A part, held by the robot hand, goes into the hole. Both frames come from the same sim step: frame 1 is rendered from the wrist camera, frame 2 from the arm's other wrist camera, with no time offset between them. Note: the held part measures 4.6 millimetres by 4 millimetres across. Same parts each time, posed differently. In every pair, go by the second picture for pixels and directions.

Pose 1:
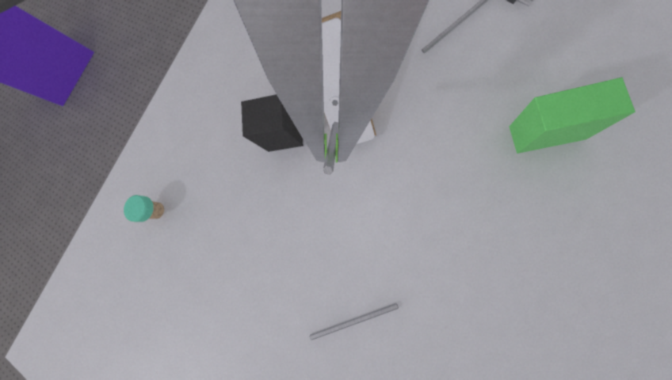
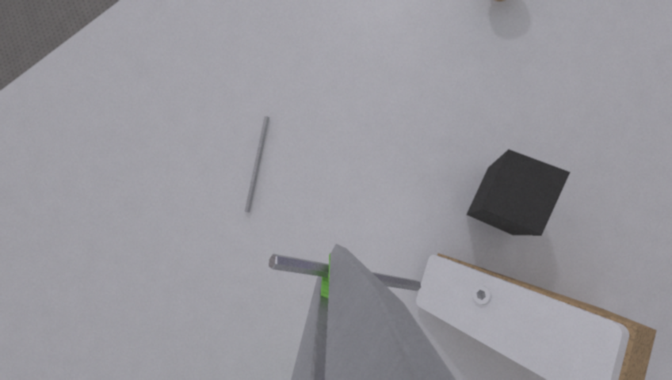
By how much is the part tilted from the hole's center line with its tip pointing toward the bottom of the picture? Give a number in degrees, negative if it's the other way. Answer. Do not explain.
-1

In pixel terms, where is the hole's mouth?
(481, 294)

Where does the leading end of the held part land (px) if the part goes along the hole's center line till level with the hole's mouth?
(482, 298)

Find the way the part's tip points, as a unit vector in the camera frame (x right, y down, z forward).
[0.73, 0.29, 0.62]

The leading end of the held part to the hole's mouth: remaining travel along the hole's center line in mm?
51.4 mm

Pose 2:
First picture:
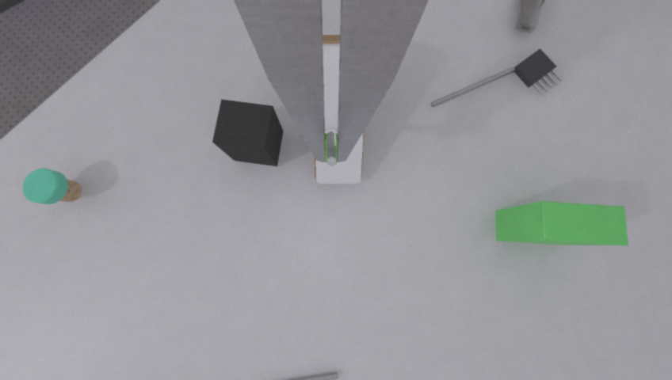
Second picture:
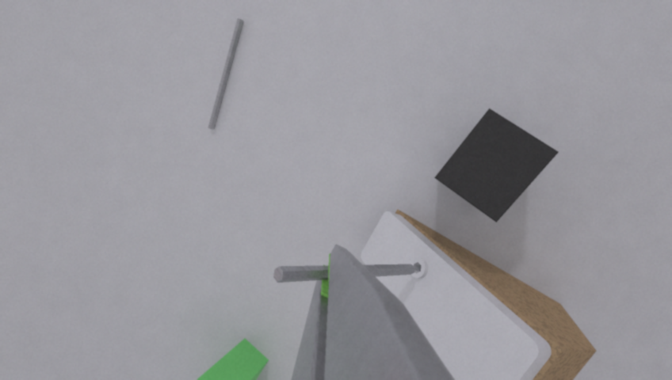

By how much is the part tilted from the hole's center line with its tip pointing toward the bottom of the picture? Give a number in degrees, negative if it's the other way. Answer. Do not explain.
-7

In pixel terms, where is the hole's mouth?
(417, 267)

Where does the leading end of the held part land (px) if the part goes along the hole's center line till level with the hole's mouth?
(421, 271)

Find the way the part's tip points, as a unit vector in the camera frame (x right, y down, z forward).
[0.69, 0.17, 0.71]

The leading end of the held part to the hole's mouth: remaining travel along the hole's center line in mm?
6.7 mm

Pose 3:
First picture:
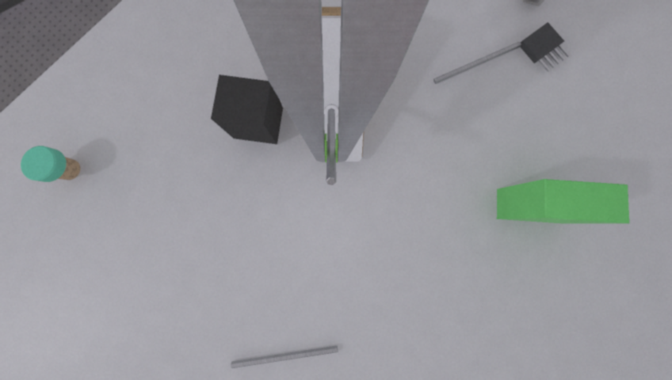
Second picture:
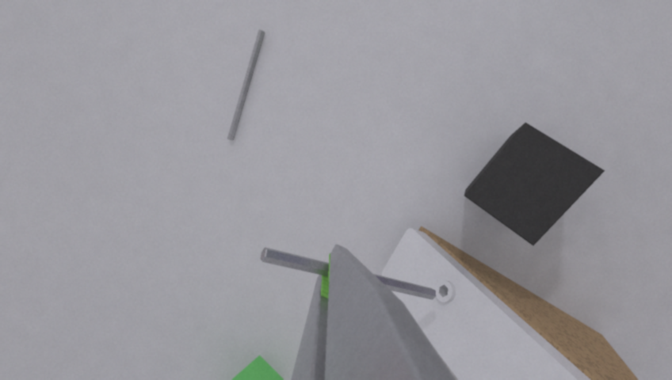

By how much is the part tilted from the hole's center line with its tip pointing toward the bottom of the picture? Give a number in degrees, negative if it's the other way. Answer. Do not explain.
1

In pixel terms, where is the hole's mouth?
(443, 290)

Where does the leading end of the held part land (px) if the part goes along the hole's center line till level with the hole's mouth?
(450, 297)

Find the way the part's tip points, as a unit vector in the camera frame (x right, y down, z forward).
[0.83, 0.32, 0.45]

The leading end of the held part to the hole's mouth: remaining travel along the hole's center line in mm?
10.9 mm

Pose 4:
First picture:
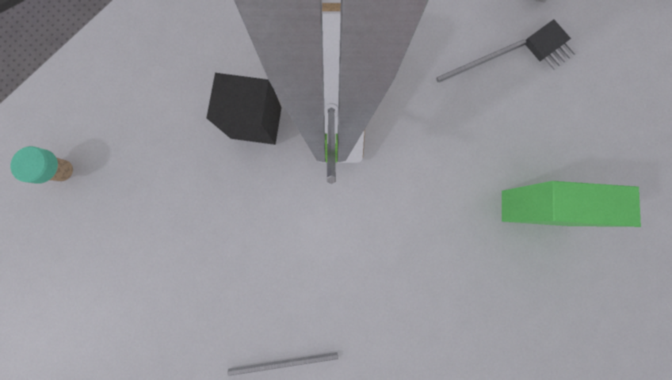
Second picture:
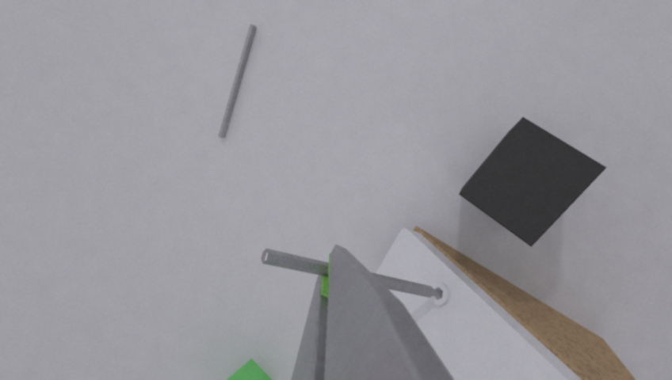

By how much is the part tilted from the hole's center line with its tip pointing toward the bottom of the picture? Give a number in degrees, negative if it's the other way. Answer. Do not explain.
0

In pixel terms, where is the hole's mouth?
(438, 293)

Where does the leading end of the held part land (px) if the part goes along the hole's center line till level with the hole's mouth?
(438, 293)

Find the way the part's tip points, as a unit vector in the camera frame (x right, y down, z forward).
[0.82, 0.31, 0.48]

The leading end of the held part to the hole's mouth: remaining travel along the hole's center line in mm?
4.3 mm

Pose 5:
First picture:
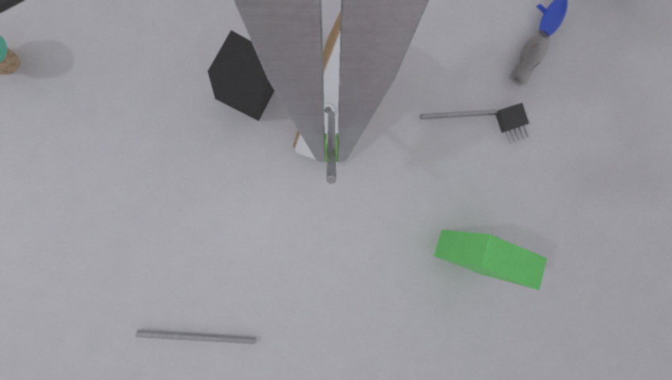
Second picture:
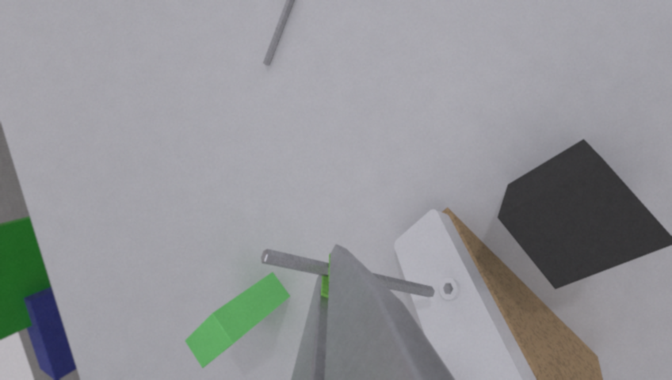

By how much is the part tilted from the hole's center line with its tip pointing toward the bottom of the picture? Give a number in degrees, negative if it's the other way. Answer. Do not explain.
0

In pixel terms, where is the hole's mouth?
(448, 288)

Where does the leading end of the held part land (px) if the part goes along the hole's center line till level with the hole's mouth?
(448, 295)

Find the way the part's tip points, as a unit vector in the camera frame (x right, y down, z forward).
[0.82, 0.31, 0.48]

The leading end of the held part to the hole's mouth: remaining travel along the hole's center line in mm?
11.1 mm

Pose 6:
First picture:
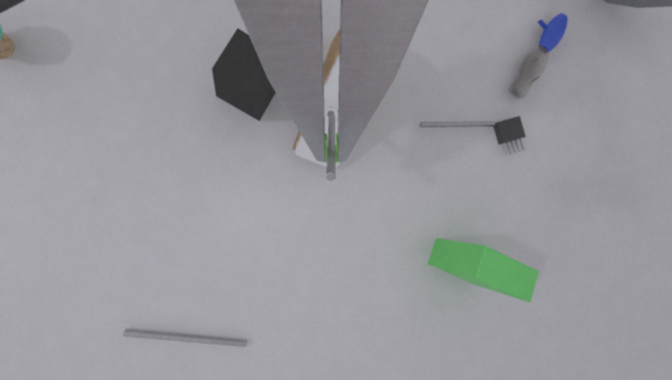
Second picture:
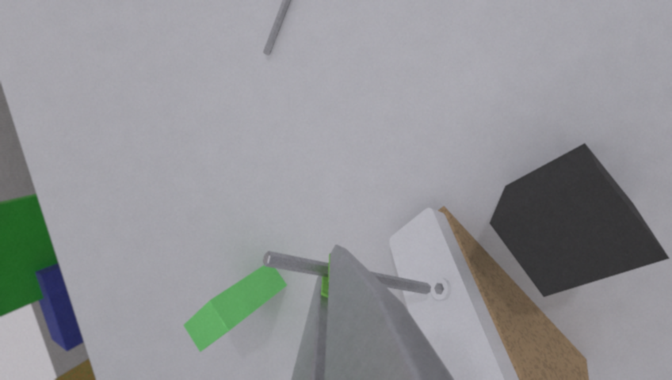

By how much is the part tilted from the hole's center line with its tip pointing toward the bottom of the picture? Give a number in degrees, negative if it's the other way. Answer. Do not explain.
-1

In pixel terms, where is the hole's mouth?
(439, 288)

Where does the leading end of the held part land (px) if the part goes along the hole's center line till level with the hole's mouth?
(440, 291)

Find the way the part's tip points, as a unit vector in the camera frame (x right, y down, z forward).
[0.80, 0.29, 0.52]

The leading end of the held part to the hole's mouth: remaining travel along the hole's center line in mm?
8.1 mm
